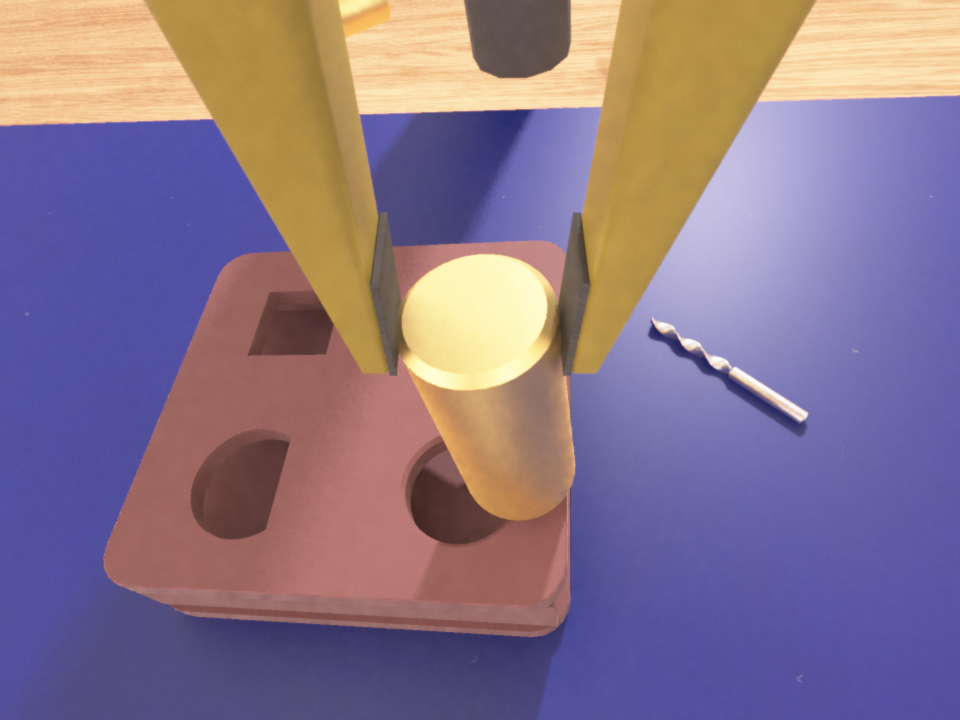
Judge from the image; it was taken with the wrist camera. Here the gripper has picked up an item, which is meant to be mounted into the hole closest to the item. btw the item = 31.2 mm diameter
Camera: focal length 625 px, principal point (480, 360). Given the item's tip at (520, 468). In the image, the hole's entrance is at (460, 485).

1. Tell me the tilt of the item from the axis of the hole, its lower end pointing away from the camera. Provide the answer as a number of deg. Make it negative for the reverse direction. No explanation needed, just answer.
+1
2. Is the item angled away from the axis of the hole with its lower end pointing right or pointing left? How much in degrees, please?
2° right
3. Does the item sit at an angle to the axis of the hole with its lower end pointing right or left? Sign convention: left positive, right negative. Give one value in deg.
-2
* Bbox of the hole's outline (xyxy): [404, 434, 517, 542]
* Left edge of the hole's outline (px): (405, 503)
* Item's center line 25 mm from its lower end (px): (508, 430)
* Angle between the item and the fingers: 10°
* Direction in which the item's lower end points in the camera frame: [0.17, 0.53, 0.83]
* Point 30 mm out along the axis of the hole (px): (440, 438)
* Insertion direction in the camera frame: [0.14, 0.56, 0.82]
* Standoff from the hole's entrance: 3.0 mm
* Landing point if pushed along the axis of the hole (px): (521, 473)
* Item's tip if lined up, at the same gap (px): (458, 481)
